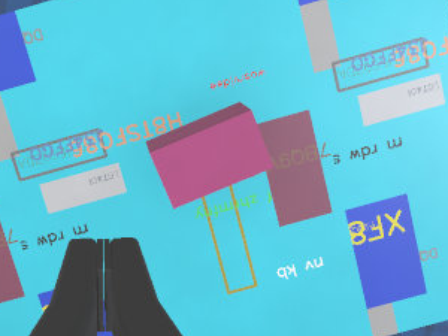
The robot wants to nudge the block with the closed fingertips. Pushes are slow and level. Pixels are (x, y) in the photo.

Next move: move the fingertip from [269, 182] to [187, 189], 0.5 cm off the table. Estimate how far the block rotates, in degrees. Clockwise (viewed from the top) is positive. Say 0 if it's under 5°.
12
